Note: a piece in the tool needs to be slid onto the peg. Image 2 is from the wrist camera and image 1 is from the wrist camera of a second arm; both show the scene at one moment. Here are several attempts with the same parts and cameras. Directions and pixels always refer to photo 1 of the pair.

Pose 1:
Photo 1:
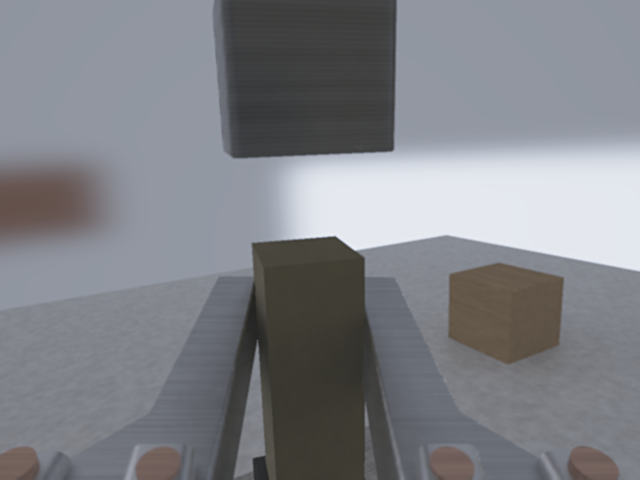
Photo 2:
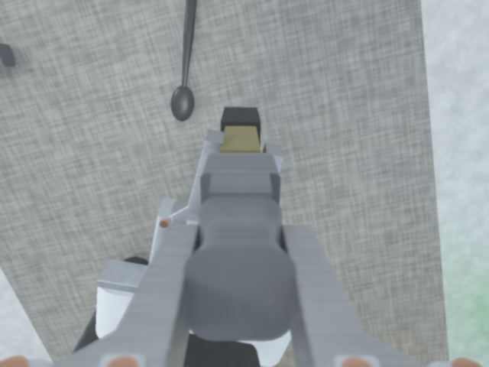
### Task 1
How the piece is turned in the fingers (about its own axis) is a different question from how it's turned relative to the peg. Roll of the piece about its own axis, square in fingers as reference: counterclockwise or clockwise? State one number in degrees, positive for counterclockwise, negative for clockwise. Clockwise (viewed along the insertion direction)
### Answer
0
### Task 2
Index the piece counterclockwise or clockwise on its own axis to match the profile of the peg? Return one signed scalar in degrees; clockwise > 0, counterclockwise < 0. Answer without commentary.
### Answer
0
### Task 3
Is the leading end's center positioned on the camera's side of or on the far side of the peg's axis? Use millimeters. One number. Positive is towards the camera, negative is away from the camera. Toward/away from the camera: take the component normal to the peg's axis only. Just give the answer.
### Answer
0.0
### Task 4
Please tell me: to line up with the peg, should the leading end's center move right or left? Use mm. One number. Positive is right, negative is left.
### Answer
0.0
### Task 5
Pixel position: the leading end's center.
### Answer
(300,151)
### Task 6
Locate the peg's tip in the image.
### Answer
(303,249)
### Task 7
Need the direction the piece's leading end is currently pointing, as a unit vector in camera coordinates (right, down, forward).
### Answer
[0.03, 0.97, 0.25]
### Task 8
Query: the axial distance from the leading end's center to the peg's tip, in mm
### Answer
17.7

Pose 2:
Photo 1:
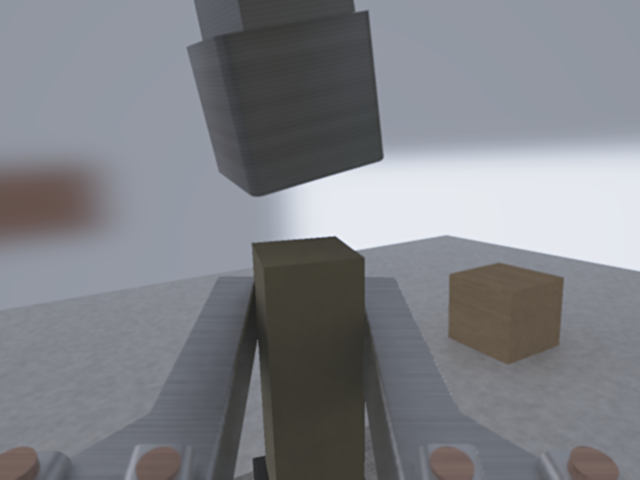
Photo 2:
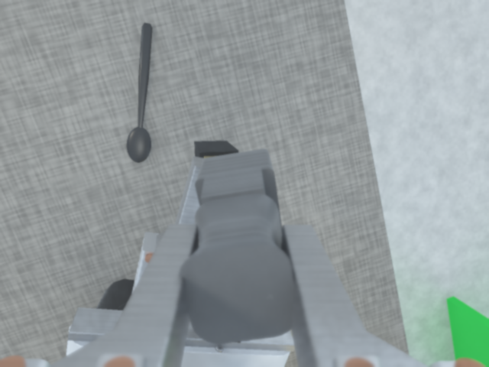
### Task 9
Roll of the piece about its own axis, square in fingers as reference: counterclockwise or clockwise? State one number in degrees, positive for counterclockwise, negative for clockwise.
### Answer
+10
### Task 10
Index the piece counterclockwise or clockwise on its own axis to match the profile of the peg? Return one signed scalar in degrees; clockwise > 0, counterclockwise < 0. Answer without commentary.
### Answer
+10
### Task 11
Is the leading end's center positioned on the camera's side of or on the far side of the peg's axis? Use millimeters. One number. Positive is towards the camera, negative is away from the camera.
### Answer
-7.6
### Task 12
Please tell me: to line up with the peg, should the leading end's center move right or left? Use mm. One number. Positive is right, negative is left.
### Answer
+0.9
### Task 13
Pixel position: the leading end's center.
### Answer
(296,166)
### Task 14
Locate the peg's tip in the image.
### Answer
(303,249)
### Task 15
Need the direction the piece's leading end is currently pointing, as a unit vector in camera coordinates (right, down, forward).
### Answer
[0.17, 0.90, 0.41]
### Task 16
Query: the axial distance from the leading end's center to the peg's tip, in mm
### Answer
14.6
